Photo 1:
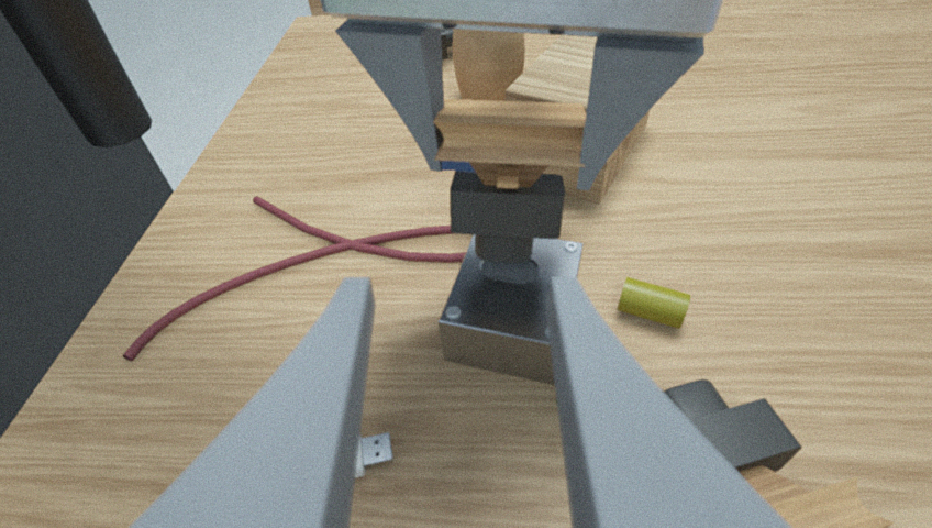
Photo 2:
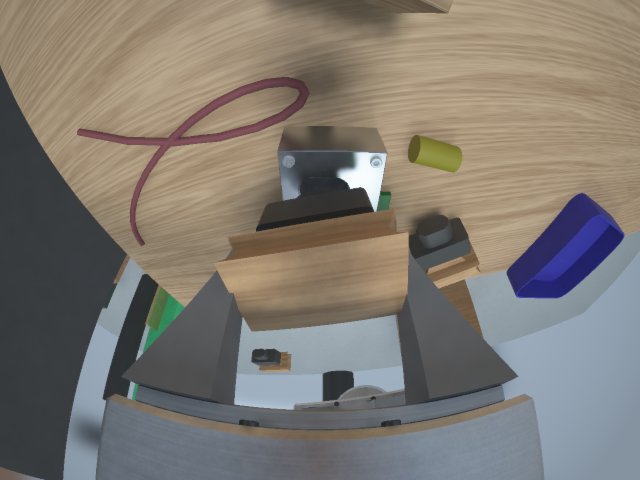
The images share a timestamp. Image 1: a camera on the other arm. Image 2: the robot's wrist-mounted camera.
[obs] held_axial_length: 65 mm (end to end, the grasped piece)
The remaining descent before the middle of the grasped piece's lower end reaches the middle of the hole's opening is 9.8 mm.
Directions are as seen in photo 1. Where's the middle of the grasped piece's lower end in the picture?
[503, 253]
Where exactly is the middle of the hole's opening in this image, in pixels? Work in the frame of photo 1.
[509, 267]
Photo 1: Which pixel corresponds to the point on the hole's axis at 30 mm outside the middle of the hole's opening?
[509, 220]
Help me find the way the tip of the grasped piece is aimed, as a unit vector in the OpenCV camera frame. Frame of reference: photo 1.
[-0.01, 0.84, 0.54]
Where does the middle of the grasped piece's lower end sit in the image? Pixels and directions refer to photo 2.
[318, 203]
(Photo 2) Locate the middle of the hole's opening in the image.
[323, 190]
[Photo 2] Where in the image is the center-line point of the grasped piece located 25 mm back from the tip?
[318, 227]
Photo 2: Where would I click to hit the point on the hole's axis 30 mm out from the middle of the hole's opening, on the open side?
[324, 229]
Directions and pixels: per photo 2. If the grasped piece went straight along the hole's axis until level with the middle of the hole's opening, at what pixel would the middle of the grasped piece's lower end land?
[318, 192]
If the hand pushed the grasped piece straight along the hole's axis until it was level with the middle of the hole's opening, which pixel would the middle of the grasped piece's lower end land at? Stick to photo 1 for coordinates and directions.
[503, 268]
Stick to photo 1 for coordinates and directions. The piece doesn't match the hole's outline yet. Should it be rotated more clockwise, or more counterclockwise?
It should be rotated more clockwise.
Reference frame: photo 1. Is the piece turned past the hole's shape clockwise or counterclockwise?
counterclockwise
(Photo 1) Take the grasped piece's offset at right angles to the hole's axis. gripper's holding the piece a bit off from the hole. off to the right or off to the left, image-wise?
to the left
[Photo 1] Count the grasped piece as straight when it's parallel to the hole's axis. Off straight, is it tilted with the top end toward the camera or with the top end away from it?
Top away
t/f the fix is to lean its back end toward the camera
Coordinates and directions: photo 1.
true
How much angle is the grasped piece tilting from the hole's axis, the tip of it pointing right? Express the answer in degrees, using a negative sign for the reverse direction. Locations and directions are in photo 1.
-3
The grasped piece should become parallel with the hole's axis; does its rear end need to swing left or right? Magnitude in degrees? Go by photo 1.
3 deg left
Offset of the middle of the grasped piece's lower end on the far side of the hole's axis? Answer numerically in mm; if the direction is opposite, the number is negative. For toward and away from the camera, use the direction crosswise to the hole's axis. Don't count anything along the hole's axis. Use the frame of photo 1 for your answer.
0
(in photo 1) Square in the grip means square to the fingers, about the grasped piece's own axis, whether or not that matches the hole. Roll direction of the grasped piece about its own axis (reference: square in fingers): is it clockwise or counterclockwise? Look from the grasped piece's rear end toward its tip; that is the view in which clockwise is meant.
Counterclockwise
